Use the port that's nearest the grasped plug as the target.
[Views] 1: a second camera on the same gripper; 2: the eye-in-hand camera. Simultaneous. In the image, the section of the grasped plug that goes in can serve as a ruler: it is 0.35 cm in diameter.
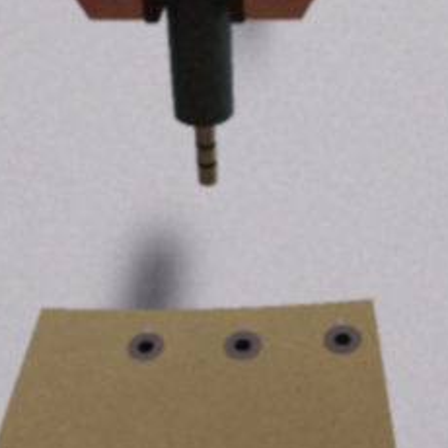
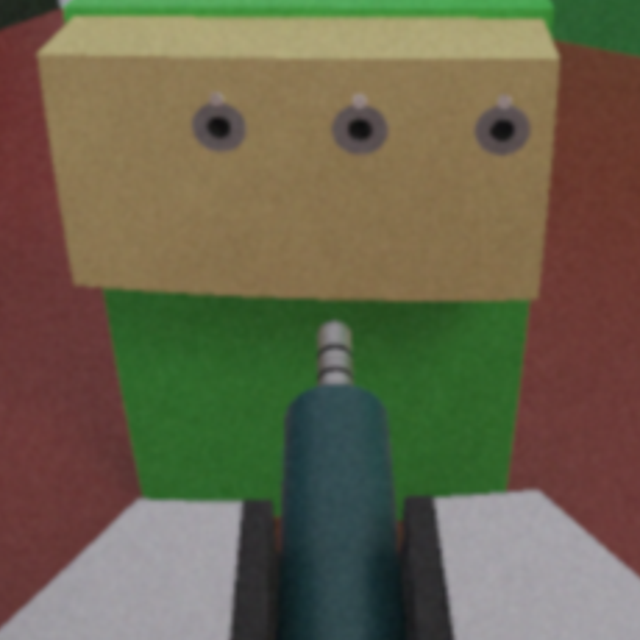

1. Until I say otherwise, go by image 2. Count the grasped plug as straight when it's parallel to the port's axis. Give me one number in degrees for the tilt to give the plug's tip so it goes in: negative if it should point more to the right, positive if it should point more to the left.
-5°
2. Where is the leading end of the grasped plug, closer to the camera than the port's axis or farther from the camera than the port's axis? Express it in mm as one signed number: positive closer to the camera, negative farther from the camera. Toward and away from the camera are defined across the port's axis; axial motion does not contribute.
-1.9
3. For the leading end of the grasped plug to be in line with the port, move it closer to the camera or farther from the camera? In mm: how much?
Closer, 1.9 mm
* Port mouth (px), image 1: (242, 345)
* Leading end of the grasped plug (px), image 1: (208, 182)
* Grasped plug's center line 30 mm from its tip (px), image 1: (199, 17)
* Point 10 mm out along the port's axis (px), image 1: (237, 315)
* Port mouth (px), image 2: (359, 129)
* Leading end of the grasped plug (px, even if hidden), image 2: (334, 331)
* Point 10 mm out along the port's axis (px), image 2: (356, 161)
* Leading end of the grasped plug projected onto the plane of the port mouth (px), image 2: (354, 140)
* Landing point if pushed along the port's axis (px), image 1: (238, 352)
